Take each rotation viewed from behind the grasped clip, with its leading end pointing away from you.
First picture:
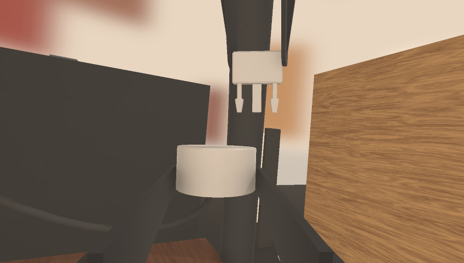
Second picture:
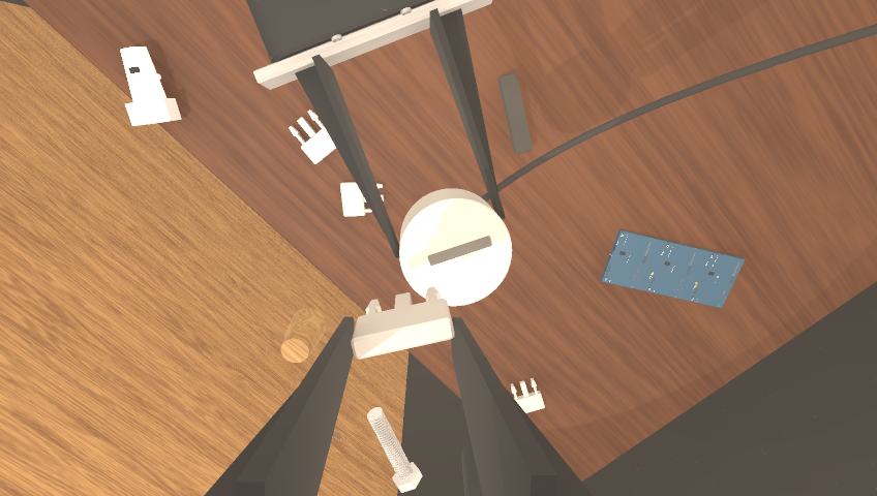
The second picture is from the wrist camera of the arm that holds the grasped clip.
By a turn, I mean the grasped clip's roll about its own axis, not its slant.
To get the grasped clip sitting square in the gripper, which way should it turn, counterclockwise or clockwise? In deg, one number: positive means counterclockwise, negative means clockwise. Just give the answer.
-13
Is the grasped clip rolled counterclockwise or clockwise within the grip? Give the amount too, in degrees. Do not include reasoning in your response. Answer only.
counterclockwise, 13°
